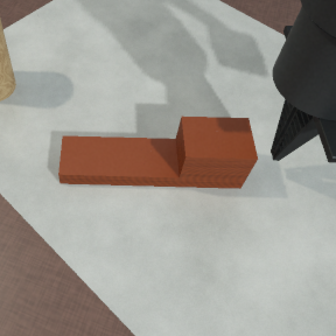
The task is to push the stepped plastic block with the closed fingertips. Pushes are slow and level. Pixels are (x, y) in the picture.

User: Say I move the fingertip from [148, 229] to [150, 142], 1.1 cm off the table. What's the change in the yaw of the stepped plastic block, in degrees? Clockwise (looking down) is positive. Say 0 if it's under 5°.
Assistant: 35
